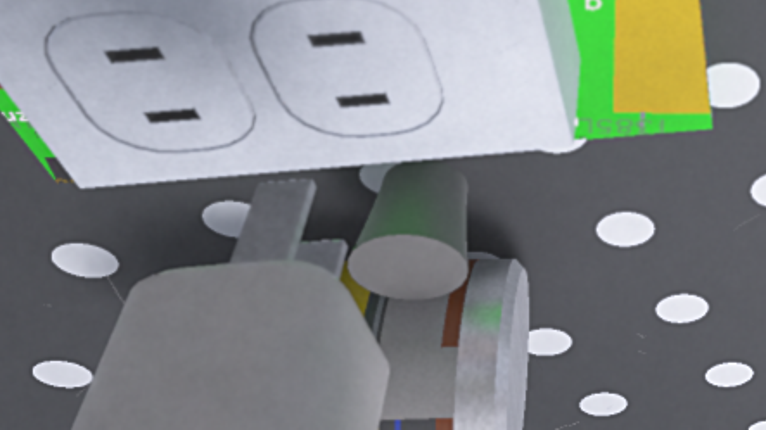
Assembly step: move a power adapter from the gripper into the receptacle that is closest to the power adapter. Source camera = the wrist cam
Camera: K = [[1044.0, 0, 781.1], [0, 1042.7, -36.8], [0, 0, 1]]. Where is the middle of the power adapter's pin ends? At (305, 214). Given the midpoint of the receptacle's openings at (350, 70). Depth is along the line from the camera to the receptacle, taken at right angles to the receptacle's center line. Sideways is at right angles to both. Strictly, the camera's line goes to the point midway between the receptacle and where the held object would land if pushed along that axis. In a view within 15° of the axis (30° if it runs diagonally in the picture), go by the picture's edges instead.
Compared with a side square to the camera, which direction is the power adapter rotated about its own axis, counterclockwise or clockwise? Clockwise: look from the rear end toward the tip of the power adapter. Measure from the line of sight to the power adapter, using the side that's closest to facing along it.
Counterclockwise
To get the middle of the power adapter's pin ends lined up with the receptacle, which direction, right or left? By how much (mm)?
Right, 0.2 mm
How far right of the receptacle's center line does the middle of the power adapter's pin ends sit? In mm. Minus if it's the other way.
-0.2
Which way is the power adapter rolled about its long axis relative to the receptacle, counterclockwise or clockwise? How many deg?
0.0°
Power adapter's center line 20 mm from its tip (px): (258, 366)
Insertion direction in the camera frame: [-0.09, -0.66, 0.75]
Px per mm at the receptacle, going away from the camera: 4.8
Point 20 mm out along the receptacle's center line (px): (315, 185)
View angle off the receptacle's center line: 48.6°
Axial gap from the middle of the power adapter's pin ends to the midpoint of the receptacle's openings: 24.4 mm
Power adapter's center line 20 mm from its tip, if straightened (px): (259, 365)
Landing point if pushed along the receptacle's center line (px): (348, 70)
